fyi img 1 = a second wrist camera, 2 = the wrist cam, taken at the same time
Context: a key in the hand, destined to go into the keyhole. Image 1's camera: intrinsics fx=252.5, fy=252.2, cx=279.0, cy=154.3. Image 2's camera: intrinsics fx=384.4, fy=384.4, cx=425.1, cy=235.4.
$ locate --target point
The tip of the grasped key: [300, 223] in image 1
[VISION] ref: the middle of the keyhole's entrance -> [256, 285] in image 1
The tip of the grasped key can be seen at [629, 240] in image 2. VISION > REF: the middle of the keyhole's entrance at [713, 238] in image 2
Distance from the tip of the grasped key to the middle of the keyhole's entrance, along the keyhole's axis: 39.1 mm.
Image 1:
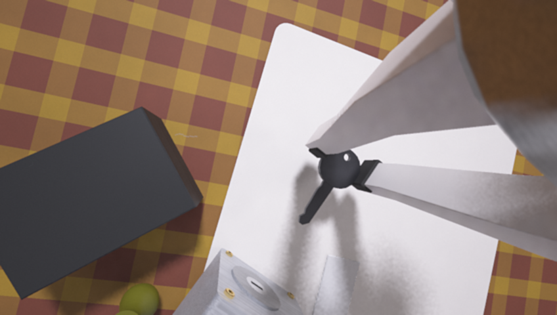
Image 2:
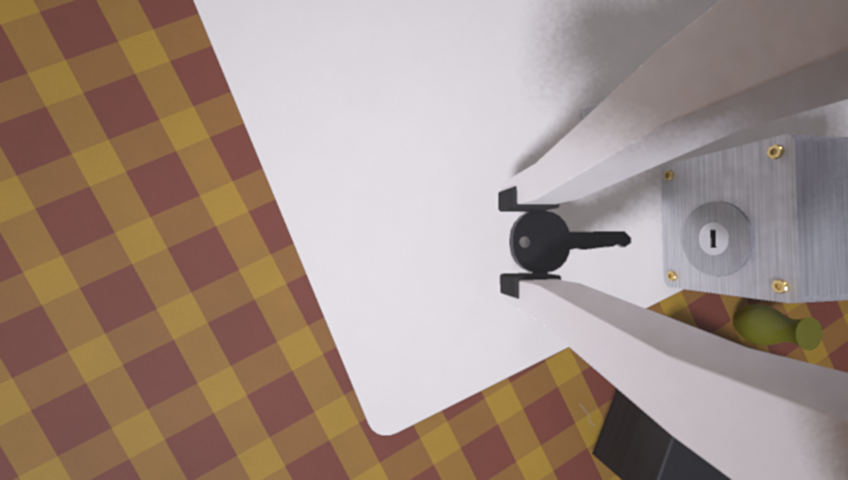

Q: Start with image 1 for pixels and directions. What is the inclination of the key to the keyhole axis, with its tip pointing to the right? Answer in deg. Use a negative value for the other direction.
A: -0.1
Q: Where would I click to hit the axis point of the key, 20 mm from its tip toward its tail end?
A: [321, 193]
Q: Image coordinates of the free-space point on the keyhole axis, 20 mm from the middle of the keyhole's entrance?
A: [279, 253]
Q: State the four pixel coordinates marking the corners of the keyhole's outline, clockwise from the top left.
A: [250, 280], [262, 288], [263, 290], [251, 283]
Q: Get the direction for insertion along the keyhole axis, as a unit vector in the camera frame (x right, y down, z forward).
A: [-0.59, 0.80, -0.14]
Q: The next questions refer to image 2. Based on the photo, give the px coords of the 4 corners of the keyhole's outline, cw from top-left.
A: [710, 229], [715, 229], [716, 248], [710, 248]
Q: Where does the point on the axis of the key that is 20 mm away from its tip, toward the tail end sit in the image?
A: [583, 241]
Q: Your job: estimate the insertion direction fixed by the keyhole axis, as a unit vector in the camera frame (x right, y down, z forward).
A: [0.98, -0.01, 0.19]
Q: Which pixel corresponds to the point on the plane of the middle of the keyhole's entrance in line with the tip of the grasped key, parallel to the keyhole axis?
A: [713, 238]
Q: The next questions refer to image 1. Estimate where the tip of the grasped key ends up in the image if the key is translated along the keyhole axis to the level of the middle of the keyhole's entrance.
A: [256, 285]
